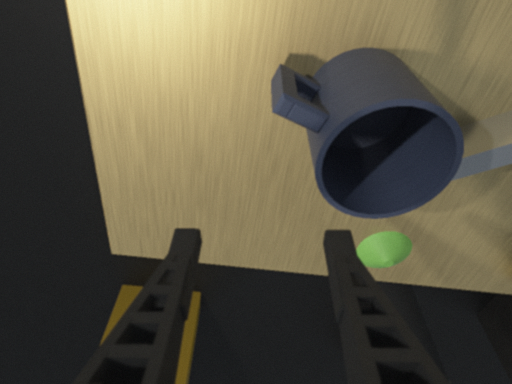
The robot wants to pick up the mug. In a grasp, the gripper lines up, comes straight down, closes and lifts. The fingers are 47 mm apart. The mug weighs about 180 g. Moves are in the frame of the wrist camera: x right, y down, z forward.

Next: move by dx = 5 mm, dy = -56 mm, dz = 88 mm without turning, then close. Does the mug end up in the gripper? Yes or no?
No

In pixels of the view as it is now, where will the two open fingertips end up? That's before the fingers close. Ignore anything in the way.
[230, 130] and [304, 130]

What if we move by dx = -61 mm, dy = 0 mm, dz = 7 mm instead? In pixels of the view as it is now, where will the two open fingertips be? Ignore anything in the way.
[54, 233] and [169, 234]

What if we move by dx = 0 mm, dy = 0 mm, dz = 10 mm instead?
[205, 232] and [319, 233]

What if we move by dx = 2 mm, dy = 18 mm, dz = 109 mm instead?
[229, 242] and [296, 242]
